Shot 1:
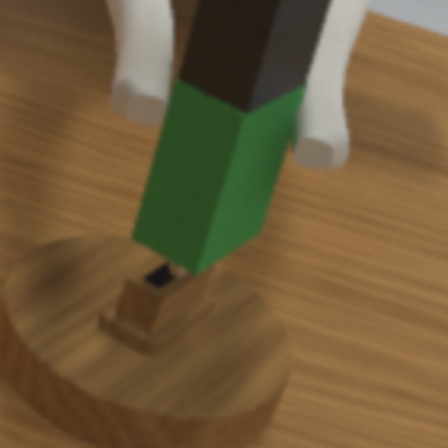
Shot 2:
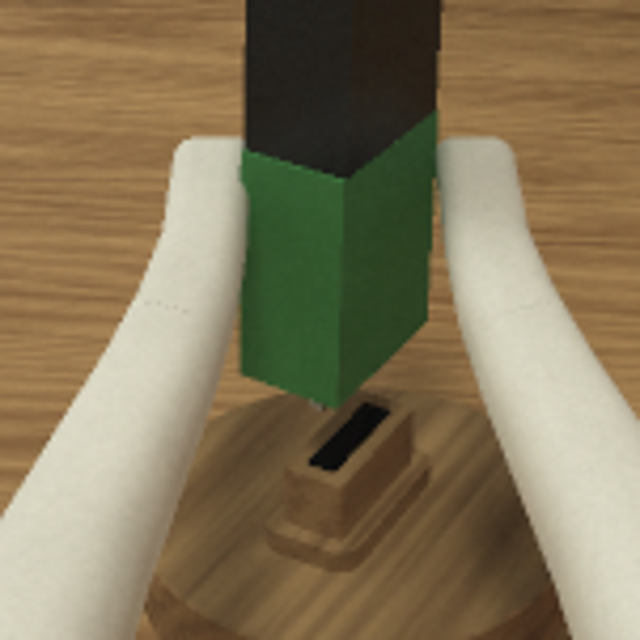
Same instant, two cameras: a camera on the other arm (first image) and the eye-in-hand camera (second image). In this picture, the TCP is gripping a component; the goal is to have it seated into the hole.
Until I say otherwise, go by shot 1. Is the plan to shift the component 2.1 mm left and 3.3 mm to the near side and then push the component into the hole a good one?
Not yet. That move goes the wrong way. Shift the component 2.1 mm left and 3.3 mm to the far side. Then push it straight in.

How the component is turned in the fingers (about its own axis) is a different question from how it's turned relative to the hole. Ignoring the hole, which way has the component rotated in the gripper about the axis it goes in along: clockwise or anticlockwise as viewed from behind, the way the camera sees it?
clockwise

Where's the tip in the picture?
(187,268)

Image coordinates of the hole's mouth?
(172,269)

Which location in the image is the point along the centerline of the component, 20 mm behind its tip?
(222,153)

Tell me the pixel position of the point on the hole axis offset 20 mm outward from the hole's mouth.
(208,157)

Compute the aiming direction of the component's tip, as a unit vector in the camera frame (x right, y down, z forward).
[-0.20, 0.89, 0.40]

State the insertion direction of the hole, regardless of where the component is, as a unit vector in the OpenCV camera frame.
[-0.22, 0.88, 0.42]

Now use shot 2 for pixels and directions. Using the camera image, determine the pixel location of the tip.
(334,394)

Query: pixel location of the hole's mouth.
(350,436)

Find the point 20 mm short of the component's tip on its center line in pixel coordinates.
(339,230)

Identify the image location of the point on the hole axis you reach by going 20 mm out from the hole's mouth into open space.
(351,271)

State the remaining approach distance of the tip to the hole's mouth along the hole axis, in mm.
2.9 mm

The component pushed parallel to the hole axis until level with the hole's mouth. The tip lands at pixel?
(334,417)

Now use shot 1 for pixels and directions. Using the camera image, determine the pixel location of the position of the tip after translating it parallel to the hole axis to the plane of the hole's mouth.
(181,284)

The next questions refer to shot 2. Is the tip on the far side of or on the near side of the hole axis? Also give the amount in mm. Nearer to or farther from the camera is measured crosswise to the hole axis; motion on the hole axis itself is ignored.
3.6 mm to the far side

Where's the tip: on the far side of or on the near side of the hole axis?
far side
